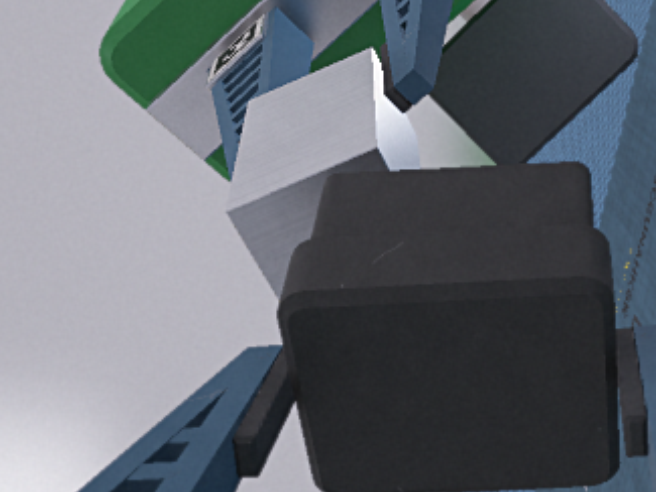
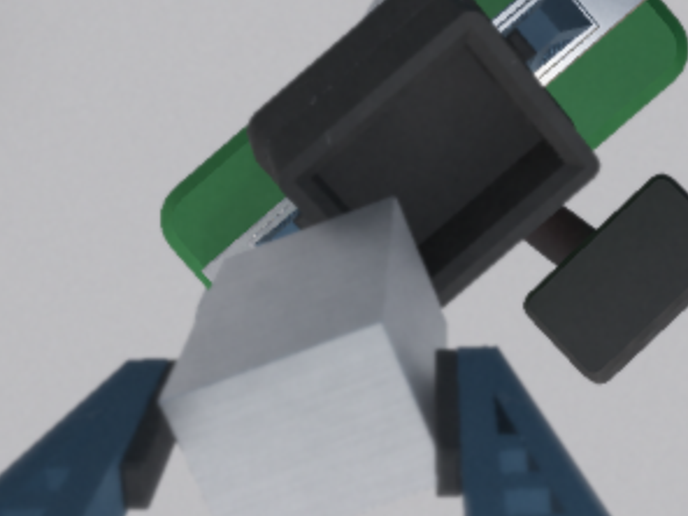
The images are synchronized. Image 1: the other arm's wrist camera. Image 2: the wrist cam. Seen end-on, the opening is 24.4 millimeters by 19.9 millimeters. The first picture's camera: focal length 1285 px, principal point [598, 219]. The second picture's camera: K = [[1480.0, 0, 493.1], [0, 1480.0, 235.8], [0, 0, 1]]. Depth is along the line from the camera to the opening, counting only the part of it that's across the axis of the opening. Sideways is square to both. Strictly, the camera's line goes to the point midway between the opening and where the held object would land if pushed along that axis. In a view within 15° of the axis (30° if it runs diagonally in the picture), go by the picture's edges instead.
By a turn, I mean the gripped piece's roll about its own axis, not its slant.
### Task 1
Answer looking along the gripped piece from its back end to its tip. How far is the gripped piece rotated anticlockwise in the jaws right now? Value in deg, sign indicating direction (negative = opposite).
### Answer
19

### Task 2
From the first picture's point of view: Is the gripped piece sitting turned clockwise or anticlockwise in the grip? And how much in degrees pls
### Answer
clockwise, 19 degrees

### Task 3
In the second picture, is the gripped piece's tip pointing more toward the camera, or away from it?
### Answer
away

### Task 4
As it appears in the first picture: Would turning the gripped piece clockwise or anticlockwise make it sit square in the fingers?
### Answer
anticlockwise

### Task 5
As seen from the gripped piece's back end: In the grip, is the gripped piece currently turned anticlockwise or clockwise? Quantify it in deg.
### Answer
anticlockwise, 19 degrees
